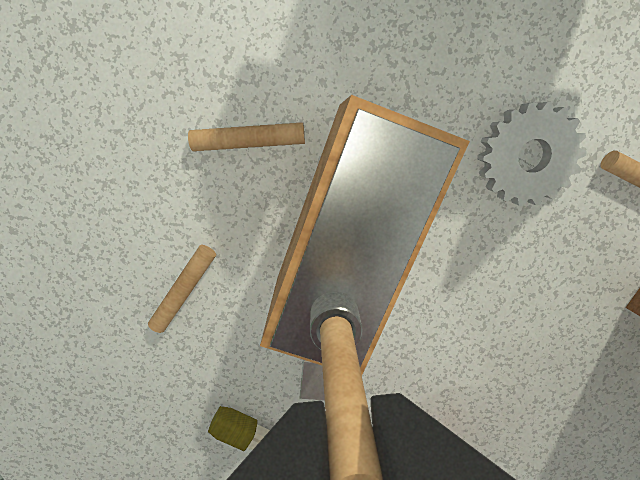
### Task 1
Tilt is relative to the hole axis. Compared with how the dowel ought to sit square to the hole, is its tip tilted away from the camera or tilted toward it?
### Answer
Toward it

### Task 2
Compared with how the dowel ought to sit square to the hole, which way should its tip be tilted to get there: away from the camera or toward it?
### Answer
Away from the camera

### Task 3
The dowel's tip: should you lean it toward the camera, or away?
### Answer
away

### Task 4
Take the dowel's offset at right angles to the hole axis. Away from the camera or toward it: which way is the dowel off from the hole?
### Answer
toward
